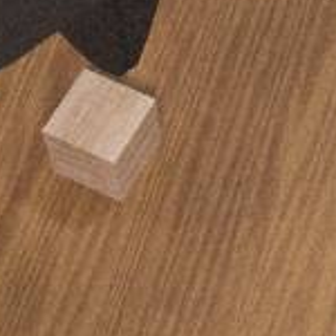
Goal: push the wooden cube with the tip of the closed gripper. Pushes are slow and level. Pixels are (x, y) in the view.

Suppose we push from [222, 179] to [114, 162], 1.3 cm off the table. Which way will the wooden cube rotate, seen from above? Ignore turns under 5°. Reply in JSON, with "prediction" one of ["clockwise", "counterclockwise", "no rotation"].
{"prediction": "clockwise"}

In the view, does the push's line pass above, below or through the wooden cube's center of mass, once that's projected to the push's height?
Below it

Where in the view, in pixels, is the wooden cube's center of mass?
[103, 136]

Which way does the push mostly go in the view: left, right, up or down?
left
